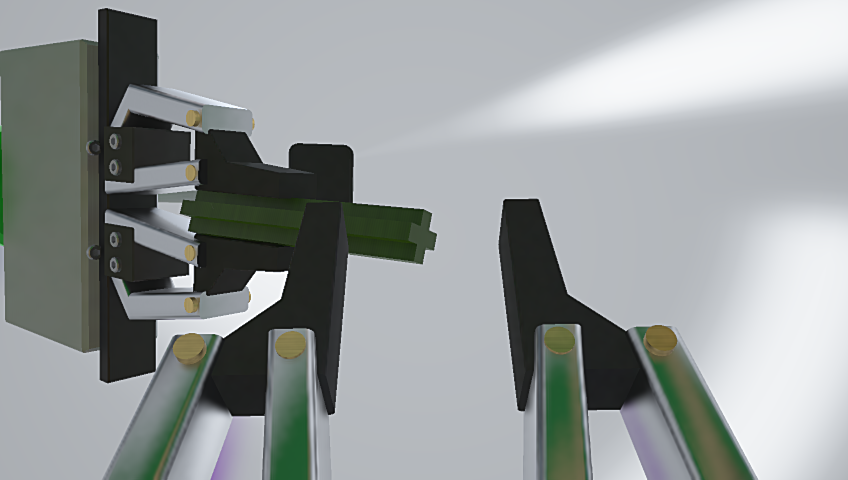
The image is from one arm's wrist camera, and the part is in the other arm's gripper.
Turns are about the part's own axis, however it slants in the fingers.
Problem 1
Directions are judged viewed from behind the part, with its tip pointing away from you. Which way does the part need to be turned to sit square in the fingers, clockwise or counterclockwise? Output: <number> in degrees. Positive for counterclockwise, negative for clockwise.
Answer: -16

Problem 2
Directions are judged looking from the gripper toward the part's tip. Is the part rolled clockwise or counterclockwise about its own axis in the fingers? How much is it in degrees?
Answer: counterclockwise, 16°
